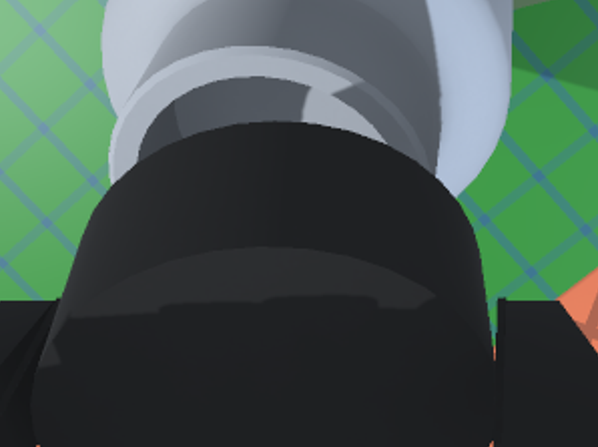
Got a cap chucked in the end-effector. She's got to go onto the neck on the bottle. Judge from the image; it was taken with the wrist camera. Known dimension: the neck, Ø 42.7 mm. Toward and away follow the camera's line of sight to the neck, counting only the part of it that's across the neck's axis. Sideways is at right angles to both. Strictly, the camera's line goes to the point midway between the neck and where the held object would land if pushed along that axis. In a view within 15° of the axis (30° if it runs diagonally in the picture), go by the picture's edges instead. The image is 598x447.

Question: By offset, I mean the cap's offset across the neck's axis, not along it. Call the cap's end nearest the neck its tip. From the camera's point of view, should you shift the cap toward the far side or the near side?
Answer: The near side

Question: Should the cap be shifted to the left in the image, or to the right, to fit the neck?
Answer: It should be shifted to the left.

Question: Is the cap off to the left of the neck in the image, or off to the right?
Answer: It's off to the right.

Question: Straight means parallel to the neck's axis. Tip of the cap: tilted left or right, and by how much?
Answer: Left by 7.1°
